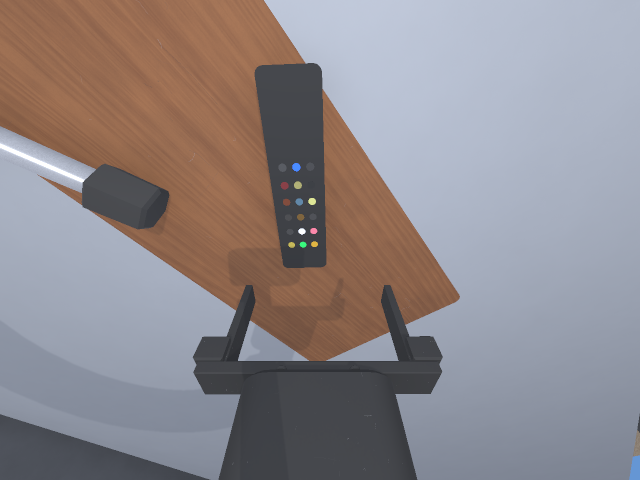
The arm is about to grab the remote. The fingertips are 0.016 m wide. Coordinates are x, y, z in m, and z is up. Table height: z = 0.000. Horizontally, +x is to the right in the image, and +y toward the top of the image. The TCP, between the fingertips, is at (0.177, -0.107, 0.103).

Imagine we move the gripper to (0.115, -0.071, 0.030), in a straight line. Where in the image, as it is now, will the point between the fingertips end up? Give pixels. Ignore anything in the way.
(248, 204)

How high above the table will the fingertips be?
0.030 m

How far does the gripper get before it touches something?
All the way

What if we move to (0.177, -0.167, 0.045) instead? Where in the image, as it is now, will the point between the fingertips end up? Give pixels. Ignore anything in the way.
(318, 294)

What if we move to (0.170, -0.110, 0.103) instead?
(307, 295)

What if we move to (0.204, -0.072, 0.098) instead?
(359, 247)

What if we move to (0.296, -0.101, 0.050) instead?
(451, 244)
